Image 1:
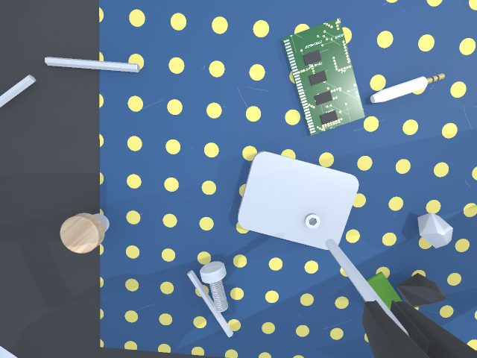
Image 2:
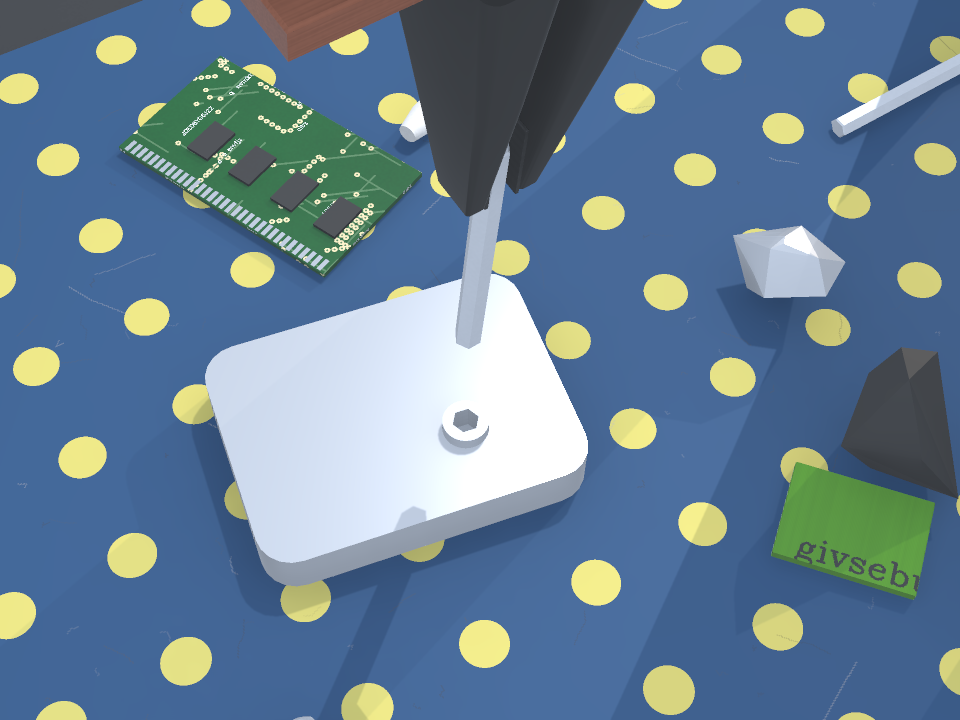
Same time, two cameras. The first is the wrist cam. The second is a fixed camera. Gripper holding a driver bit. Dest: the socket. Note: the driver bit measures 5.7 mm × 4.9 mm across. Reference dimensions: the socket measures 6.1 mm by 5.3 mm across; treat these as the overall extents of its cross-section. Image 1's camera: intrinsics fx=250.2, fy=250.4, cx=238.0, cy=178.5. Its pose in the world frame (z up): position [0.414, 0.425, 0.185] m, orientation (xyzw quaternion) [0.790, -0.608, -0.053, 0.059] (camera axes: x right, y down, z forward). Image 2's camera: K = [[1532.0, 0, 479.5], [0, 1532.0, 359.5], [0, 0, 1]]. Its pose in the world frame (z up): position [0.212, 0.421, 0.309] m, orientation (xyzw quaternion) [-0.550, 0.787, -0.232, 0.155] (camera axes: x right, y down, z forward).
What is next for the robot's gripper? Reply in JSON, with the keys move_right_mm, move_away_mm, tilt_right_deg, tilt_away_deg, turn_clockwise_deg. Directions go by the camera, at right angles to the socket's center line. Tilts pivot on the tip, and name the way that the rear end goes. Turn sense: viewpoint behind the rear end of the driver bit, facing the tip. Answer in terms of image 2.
{"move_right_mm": -0.3, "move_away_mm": 0.7, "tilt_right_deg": -4, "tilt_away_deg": 3, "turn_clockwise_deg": 14}
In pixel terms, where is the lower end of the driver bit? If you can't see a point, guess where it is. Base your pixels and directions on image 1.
(329, 242)
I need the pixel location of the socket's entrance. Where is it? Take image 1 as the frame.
(312, 221)
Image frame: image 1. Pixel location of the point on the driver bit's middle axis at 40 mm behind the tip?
(365, 289)
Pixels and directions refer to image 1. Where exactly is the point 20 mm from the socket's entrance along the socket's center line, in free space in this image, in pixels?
(321, 232)
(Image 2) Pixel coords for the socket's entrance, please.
(465, 420)
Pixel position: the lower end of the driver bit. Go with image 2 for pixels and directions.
(467, 337)
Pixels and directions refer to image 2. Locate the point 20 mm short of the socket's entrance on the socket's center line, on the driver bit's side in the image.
(466, 372)
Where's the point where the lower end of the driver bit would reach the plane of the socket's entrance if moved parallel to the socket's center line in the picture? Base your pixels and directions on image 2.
(466, 423)
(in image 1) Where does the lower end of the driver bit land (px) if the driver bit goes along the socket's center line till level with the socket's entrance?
(312, 222)
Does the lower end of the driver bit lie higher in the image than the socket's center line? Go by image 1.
No
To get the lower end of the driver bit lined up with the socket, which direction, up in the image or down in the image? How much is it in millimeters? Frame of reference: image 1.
Up, 0.8 mm
